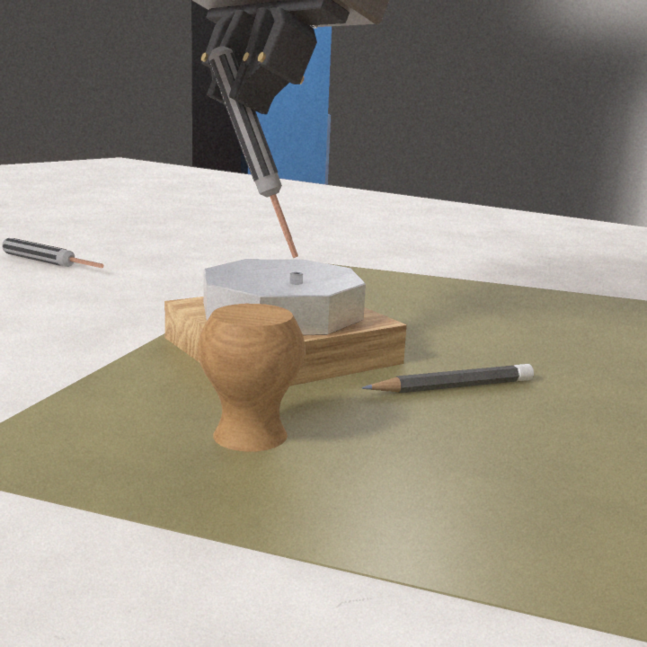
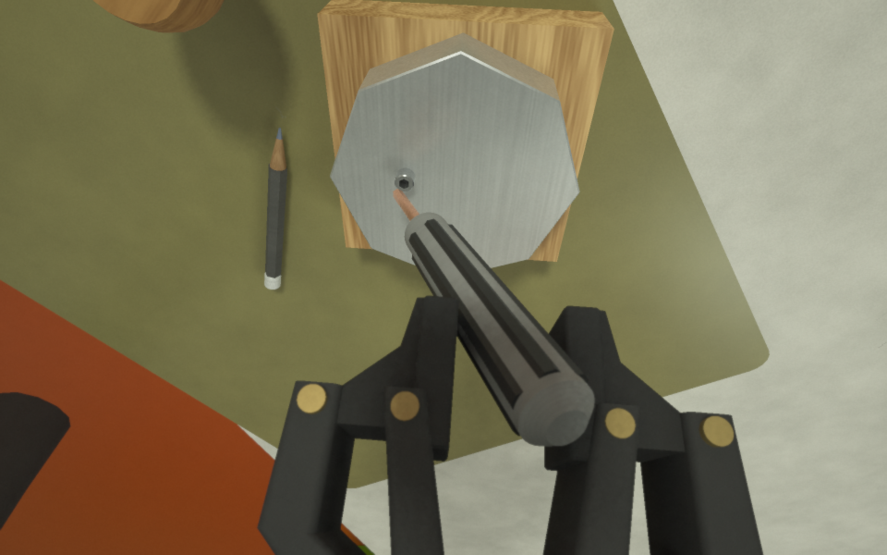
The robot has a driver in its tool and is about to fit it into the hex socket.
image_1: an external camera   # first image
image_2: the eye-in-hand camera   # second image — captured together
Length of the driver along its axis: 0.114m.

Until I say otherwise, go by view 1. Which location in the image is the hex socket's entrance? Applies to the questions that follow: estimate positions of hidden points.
(296, 273)
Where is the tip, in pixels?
(295, 257)
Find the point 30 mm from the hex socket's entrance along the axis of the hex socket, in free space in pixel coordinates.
(298, 217)
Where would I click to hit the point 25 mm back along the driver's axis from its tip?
(279, 212)
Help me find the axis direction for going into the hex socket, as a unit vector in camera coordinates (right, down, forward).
[-0.04, 0.96, 0.29]
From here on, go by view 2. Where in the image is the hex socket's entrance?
(404, 183)
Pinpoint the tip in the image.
(397, 193)
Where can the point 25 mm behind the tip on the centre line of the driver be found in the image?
(415, 218)
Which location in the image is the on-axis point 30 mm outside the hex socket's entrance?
(392, 232)
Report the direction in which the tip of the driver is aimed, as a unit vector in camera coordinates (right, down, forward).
[-0.29, -0.45, 0.84]
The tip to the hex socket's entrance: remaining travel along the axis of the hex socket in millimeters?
9.1 mm
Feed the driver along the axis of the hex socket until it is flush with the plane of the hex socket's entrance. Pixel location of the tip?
(400, 180)
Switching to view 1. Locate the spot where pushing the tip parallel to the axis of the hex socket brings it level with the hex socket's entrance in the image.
(295, 274)
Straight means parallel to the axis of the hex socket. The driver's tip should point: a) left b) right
a
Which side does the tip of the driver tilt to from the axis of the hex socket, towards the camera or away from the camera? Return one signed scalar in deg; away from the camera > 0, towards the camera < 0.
-11
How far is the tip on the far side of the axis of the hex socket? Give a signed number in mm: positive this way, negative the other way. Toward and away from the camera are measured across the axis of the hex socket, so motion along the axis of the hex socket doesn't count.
-1.8
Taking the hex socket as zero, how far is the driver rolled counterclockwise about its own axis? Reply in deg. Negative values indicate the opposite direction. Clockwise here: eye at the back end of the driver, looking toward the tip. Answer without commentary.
0
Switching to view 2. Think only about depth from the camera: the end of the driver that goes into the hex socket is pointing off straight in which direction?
Away from the camera
